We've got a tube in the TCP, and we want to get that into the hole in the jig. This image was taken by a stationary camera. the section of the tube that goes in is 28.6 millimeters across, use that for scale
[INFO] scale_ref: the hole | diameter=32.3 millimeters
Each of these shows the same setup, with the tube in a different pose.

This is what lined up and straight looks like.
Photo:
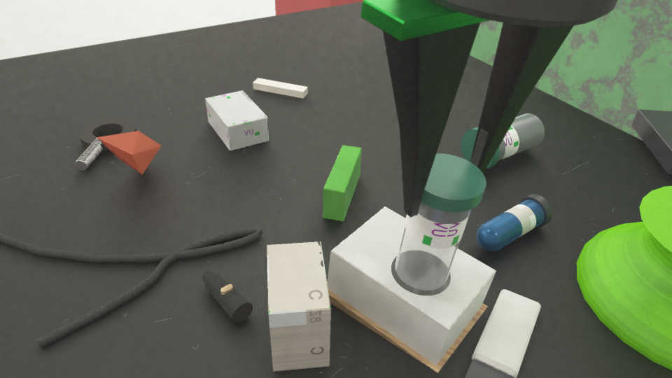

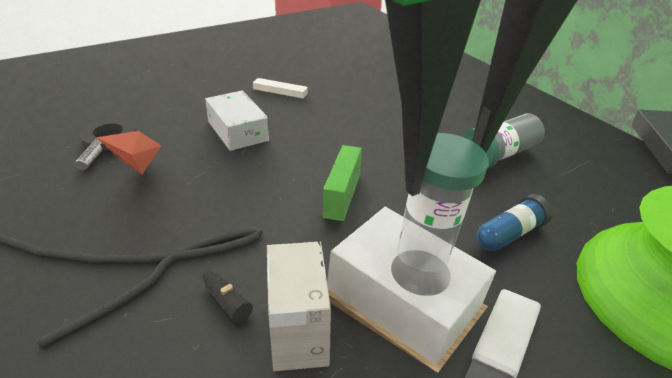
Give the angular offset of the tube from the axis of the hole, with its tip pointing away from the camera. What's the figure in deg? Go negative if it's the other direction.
0
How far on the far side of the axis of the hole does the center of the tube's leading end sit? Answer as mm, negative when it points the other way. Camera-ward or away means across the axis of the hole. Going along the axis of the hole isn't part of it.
+4
